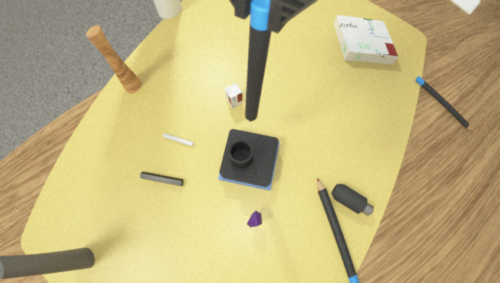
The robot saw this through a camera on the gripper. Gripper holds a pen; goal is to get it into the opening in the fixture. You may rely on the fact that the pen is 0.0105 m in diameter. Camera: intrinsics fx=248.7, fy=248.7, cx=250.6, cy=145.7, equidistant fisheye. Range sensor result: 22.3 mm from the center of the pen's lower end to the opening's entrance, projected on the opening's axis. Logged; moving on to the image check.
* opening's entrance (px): (240, 150)
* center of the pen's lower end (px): (250, 121)
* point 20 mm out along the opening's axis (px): (240, 144)
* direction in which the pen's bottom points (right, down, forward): [-0.04, 0.28, 0.96]
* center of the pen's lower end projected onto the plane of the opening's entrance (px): (250, 130)
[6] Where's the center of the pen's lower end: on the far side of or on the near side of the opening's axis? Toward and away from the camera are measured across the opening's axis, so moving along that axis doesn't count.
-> far side
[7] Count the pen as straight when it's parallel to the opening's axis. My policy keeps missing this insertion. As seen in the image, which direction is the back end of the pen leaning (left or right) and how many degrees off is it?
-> Right, 2 degrees
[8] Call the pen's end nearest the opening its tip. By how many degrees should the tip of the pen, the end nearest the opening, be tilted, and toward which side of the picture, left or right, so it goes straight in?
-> 2° to the right
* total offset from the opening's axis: 22.6 mm
